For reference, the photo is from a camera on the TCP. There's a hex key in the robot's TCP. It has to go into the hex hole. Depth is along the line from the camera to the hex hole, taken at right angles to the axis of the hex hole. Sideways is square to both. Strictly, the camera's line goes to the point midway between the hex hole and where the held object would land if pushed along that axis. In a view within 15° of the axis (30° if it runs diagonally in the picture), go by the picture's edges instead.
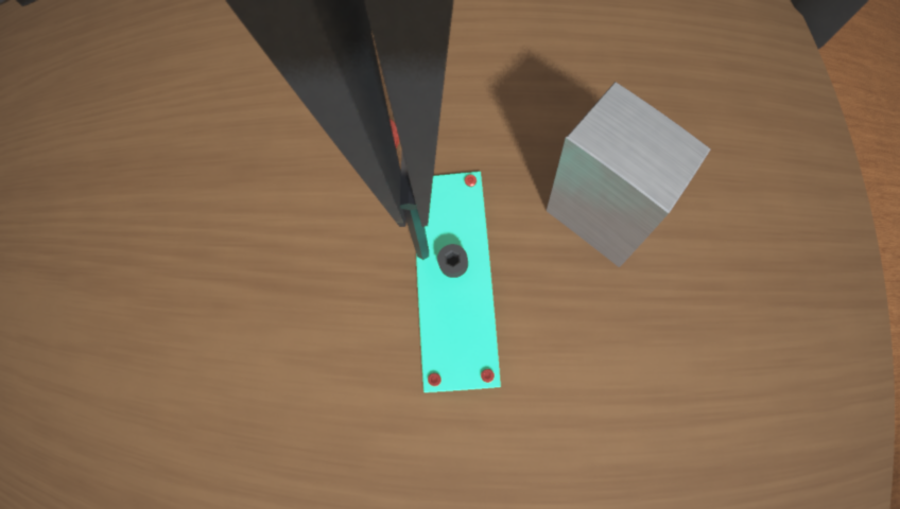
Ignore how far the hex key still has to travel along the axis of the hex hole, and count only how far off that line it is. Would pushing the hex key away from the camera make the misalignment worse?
Yes
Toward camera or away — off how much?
7.1 mm away from the camera.
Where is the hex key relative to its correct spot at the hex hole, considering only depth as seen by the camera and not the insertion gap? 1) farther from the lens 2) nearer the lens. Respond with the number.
1
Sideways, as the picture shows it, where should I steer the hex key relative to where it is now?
Further right
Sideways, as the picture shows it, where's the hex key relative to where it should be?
Too far left
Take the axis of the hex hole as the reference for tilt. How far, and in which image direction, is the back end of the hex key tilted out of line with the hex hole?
3° to the right
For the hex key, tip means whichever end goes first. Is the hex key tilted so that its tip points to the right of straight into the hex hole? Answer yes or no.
no
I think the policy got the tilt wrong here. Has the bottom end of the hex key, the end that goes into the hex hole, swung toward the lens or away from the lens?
away
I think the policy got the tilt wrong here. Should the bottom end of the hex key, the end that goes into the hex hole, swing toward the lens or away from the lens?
toward
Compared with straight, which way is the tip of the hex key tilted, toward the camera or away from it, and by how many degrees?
Away from the camera, 6°
